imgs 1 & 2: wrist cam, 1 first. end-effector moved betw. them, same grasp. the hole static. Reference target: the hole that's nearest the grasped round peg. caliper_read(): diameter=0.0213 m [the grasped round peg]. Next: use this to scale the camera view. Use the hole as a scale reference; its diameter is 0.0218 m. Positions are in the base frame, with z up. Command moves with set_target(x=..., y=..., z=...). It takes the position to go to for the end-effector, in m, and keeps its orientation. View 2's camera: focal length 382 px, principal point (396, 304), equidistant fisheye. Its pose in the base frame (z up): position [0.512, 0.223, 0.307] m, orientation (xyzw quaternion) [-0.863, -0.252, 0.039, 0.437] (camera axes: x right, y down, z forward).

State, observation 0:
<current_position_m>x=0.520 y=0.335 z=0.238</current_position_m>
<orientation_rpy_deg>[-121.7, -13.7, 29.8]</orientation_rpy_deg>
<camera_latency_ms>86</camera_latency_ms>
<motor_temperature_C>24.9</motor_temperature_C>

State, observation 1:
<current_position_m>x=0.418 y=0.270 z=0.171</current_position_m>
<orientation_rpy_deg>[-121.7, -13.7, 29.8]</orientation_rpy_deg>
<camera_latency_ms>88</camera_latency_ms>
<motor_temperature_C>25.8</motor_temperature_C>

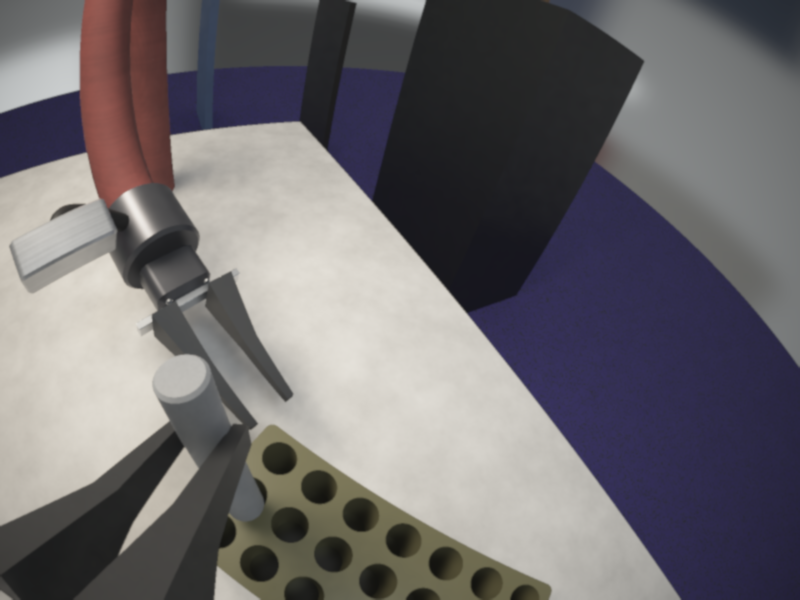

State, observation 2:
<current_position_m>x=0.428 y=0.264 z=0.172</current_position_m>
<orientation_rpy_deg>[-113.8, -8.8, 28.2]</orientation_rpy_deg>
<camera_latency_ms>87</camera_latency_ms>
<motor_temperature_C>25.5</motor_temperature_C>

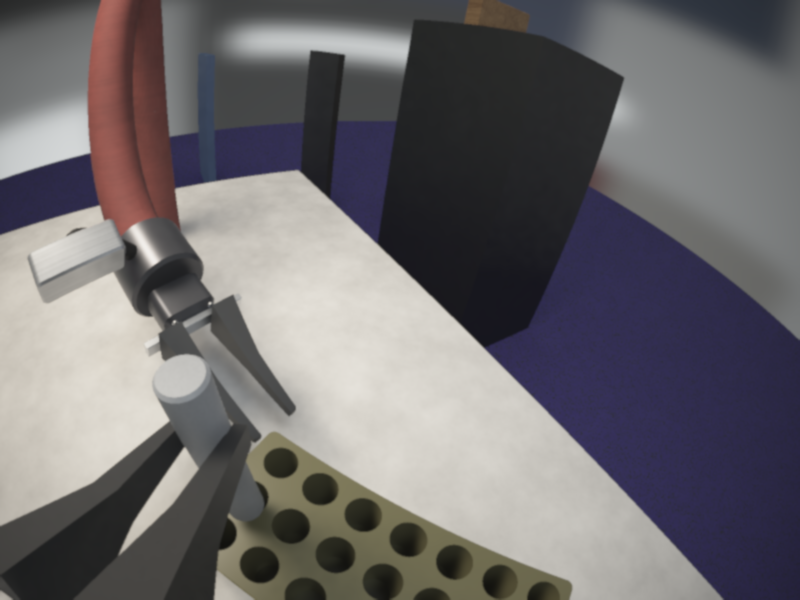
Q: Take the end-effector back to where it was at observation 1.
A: set_target(x=0.418, y=0.270, z=0.171)
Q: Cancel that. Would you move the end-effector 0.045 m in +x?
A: set_target(x=0.473, y=0.264, z=0.172)
